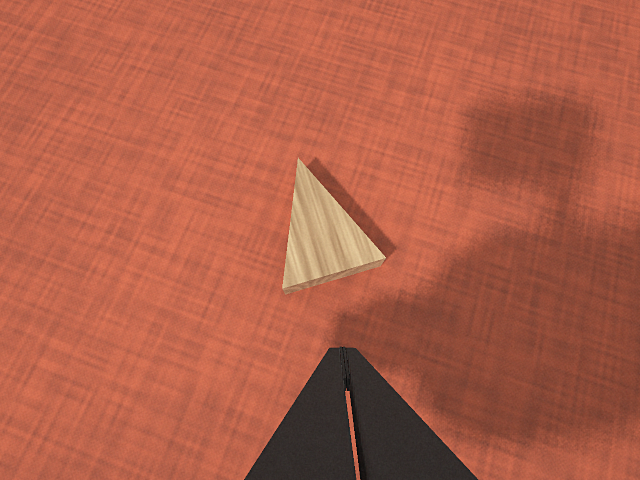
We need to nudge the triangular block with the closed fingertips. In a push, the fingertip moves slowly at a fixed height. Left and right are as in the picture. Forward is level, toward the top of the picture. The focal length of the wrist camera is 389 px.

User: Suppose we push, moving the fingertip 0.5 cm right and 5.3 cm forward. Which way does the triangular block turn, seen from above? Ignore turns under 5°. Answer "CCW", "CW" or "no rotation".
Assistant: CCW

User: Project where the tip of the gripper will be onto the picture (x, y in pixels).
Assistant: (352, 225)
